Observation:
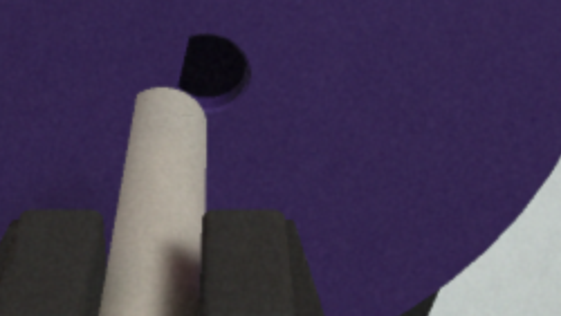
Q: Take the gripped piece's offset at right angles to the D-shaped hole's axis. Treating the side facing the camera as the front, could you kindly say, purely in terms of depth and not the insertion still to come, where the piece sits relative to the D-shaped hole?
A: Behind it

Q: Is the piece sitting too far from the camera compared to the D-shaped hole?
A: Yes

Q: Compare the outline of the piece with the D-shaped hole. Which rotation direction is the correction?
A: Clockwise

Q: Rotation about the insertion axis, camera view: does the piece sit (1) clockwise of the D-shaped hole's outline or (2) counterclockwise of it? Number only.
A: 2

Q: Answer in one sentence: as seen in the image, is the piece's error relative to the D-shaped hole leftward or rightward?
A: Its error is leftward.
